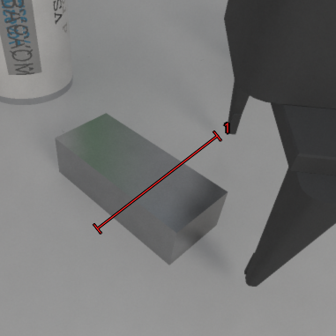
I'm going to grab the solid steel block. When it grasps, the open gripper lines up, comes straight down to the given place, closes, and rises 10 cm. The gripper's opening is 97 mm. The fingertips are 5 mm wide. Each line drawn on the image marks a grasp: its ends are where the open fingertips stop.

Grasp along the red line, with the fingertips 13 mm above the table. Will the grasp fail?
No
